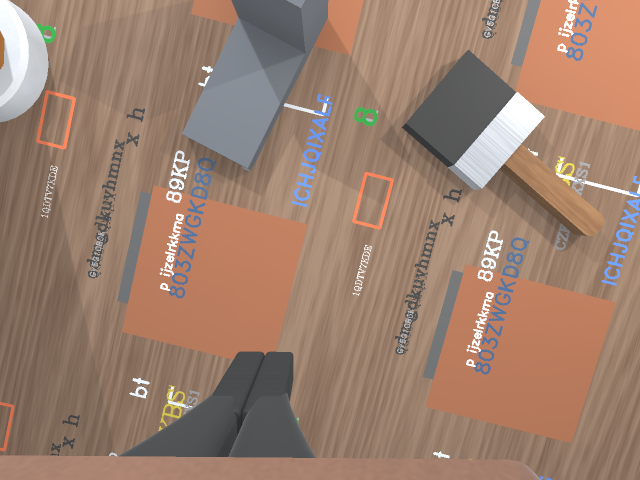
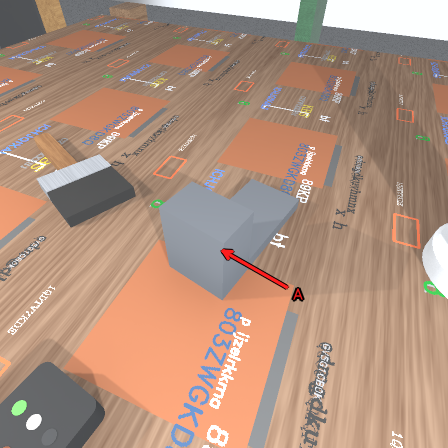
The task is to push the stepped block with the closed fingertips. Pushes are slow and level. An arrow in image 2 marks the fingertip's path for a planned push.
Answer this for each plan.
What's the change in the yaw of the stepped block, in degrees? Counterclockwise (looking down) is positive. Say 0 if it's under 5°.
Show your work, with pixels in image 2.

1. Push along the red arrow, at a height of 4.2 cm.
Center of mass: (223, 233)
Path: (286, 287) to (223, 251)
Looking along the push, its line passes 2.7 cm left of the center of mass.
Pushing on the left turns it clockwise.
Answer: -13
